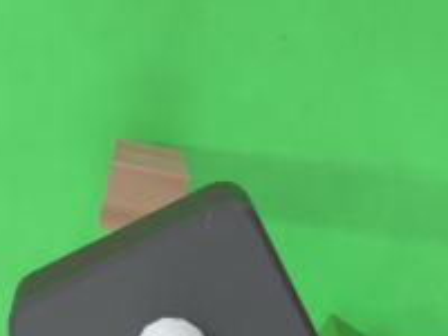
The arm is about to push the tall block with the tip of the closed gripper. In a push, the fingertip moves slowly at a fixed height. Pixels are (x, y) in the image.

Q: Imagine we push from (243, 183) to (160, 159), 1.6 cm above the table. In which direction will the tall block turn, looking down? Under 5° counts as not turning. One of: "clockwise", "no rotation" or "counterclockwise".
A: counterclockwise
